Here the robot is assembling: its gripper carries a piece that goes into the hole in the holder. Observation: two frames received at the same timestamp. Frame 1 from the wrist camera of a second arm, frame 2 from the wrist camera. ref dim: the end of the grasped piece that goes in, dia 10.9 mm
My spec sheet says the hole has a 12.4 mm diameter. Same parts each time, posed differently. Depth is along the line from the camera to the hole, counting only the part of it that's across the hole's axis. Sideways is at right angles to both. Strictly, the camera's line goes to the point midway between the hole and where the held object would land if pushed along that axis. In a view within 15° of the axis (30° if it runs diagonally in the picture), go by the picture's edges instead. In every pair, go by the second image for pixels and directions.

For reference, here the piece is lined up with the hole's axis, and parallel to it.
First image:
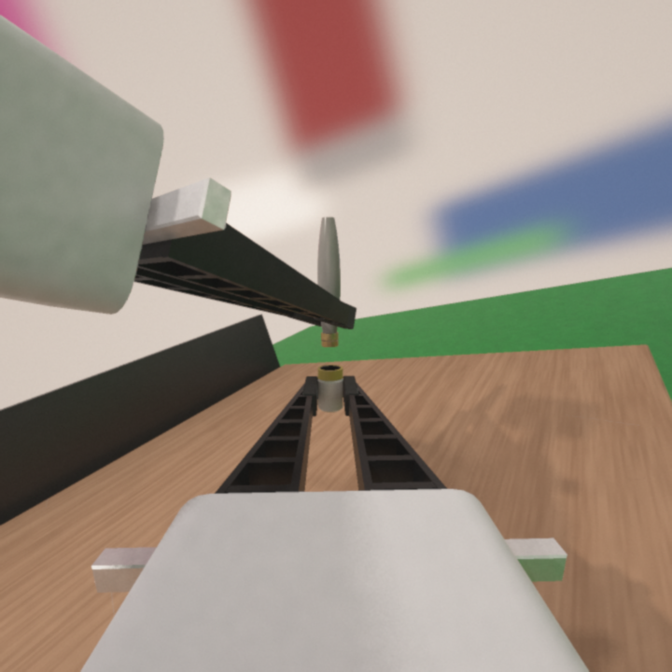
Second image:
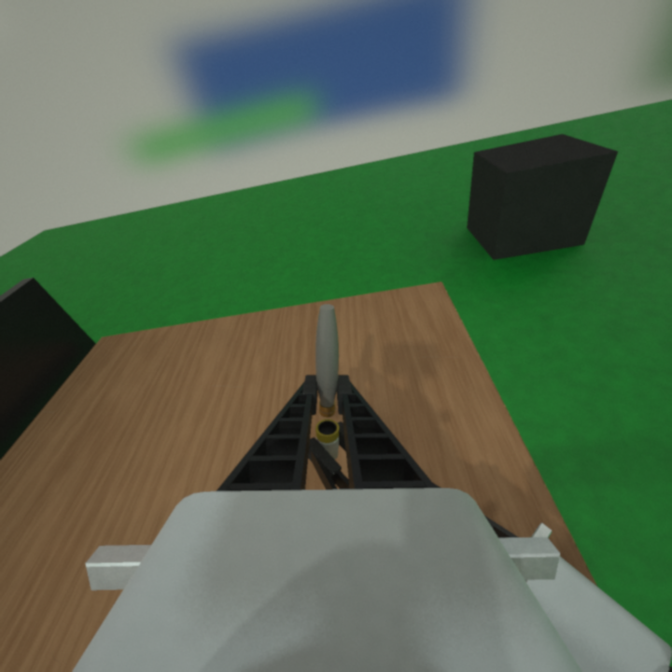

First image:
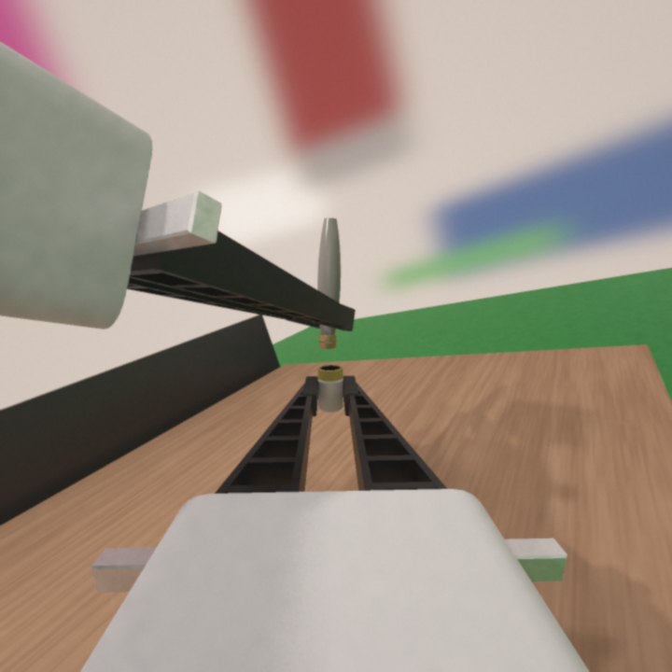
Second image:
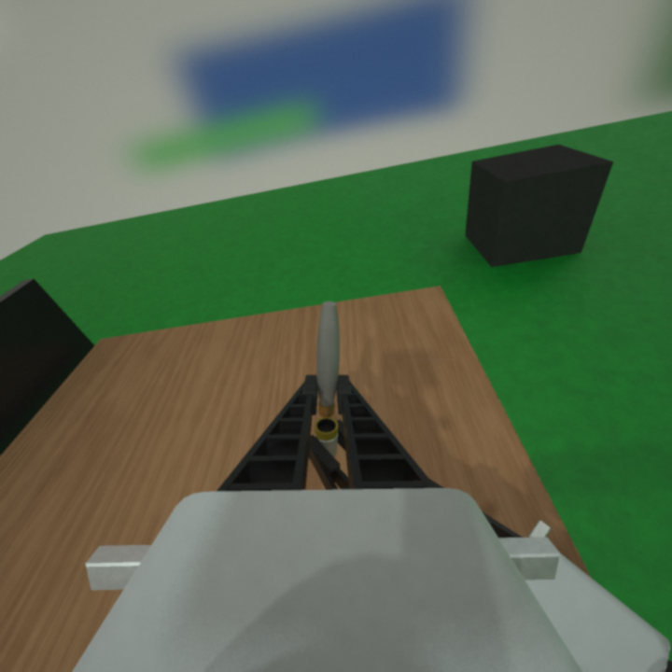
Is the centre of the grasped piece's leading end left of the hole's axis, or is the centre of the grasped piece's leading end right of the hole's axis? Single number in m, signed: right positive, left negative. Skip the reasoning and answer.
0.0000
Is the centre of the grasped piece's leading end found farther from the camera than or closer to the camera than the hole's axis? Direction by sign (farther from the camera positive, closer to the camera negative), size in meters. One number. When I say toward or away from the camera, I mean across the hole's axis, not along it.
-0.0025
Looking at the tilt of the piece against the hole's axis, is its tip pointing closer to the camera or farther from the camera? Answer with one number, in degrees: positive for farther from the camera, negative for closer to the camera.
-2
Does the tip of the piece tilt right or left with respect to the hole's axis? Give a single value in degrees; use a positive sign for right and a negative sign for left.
-1

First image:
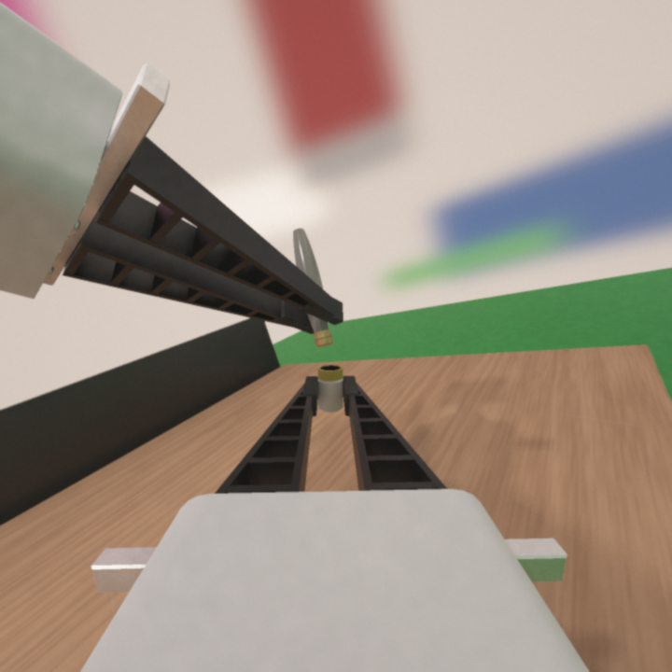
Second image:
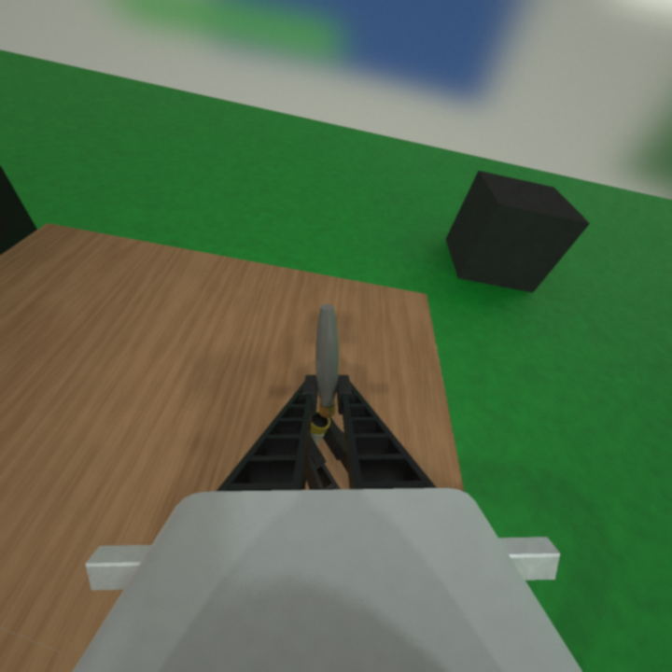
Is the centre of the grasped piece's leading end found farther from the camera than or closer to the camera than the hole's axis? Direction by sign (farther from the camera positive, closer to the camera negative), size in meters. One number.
-0.0049
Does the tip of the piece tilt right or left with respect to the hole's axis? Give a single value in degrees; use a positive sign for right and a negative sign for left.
22

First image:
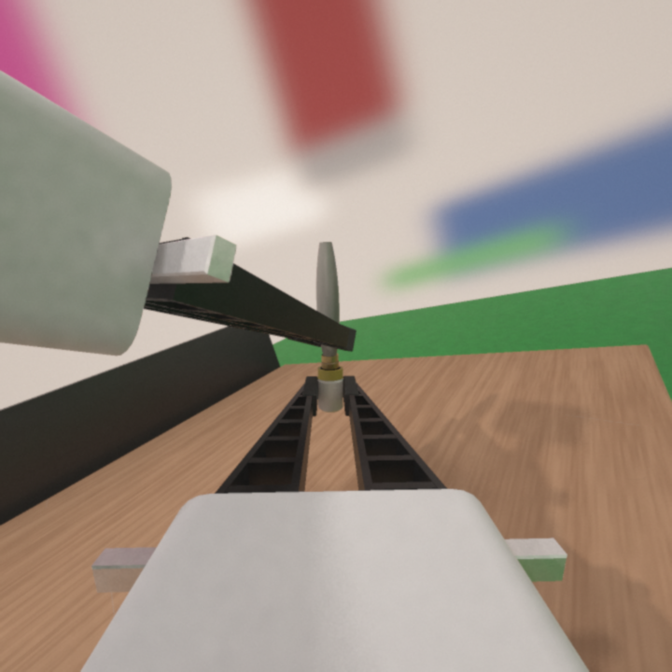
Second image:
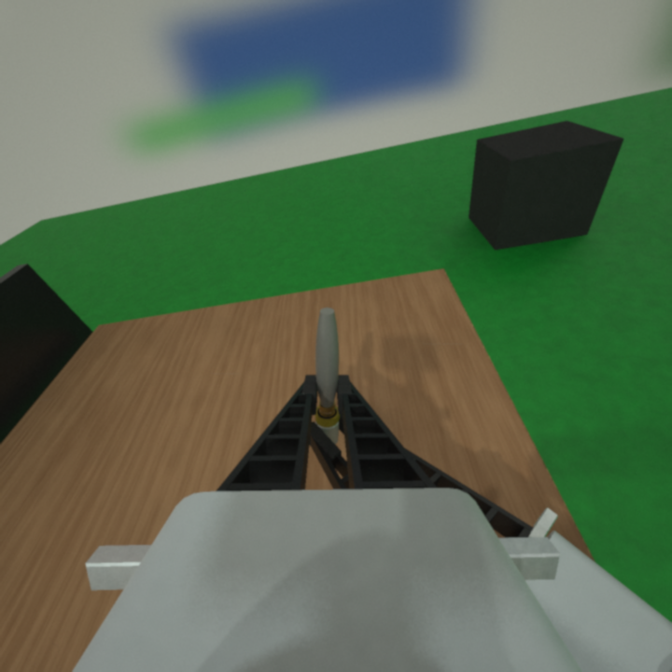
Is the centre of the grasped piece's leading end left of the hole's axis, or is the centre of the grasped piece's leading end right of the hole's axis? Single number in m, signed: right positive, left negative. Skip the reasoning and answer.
0.0000
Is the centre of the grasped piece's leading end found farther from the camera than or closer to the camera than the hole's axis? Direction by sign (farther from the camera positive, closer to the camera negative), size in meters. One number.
0.0000
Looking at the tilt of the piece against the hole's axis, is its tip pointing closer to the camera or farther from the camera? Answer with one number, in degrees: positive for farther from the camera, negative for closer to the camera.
2
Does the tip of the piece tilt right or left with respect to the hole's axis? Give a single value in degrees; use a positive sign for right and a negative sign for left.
0

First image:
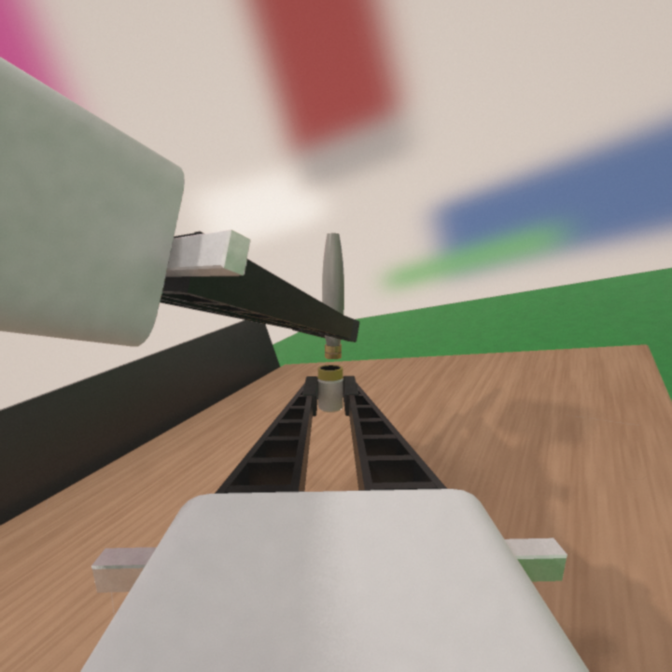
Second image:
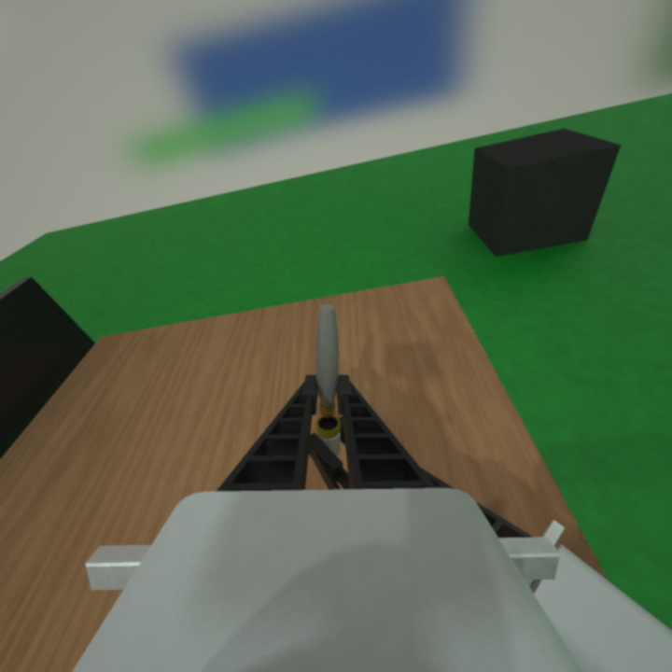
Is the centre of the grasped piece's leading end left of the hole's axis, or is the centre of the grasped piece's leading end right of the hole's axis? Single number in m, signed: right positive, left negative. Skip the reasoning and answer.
-0.0004
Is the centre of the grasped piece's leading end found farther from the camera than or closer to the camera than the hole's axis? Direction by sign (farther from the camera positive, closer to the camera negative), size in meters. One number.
0.0040
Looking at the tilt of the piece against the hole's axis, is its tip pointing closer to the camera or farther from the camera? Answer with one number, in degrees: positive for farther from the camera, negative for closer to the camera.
0
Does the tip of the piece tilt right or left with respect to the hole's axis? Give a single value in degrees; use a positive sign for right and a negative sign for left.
-1
